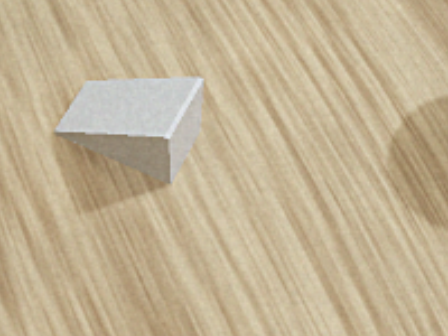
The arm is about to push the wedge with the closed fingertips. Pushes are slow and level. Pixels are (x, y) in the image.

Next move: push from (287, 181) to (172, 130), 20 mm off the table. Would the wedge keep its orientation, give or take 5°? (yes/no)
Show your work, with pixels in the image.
In the image, it goes mostly left.
The center of mass is at (141, 123). Projected to the push's height, it's at (141, 117).
The push's line passes through the center of mass.
Pushing left, through the center of mass, slides it with almost no turn.
Answer: yes
